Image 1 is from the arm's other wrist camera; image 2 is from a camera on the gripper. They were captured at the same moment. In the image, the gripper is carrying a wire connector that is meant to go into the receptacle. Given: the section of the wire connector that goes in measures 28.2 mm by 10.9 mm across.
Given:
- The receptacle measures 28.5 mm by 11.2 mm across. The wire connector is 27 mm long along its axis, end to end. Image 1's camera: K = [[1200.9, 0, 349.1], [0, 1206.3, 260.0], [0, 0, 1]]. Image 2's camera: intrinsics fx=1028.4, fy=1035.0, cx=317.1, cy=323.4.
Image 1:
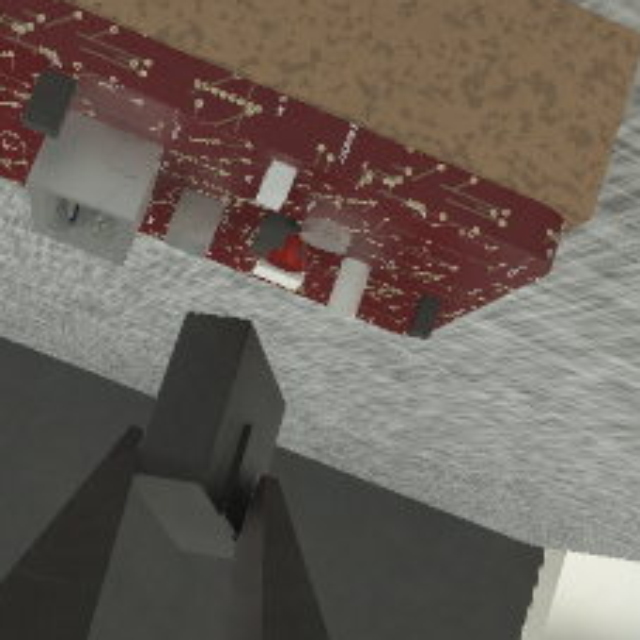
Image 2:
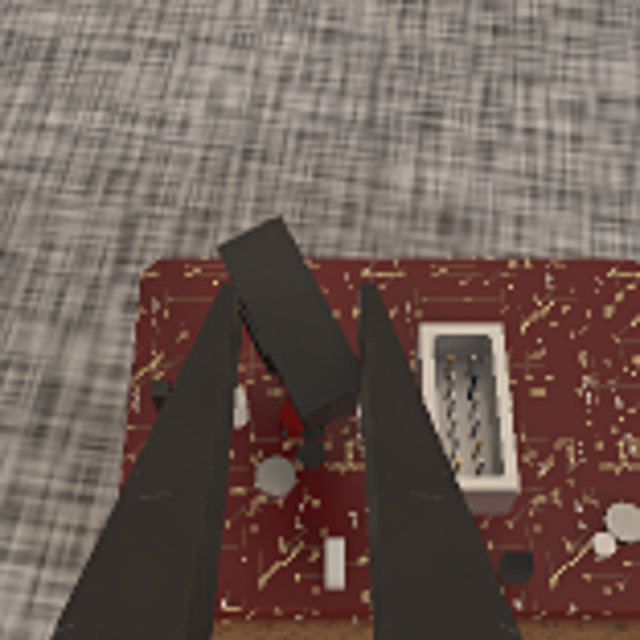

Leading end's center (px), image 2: (298, 350)
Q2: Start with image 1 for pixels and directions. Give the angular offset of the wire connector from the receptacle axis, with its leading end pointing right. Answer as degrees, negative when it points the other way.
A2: -1
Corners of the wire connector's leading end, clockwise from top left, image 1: (184, 310), (252, 318), (288, 405), (227, 397)
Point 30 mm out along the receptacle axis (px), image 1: (1, 411)
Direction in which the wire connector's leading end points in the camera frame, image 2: [0.02, 0.23, 0.97]
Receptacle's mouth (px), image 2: (467, 403)
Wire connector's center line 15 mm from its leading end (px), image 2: (294, 331)
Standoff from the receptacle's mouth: 9.5 mm
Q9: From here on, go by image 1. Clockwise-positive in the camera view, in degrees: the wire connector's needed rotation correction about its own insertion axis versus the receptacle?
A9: 27°
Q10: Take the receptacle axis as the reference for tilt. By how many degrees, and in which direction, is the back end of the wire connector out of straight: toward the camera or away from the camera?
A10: 17°, toward the camera
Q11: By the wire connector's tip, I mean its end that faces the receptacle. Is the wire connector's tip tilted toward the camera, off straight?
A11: No.
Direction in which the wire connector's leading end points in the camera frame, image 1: [0.22, -0.82, 0.52]
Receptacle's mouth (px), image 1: (79, 226)
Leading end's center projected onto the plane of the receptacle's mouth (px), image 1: (259, 305)
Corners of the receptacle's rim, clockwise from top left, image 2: (432, 335), (491, 335), (505, 477), (441, 477)
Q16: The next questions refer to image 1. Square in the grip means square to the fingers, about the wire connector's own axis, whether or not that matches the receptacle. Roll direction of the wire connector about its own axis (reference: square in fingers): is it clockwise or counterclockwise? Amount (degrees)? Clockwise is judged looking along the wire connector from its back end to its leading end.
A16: Counterclockwise, 27°
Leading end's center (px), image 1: (238, 360)
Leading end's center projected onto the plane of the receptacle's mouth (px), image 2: (299, 375)
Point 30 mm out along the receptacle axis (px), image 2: (491, 319)
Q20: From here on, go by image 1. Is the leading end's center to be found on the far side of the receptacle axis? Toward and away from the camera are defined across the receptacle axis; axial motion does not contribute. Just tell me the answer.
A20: Yes
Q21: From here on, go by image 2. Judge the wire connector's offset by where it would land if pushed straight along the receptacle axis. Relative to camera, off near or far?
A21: Far
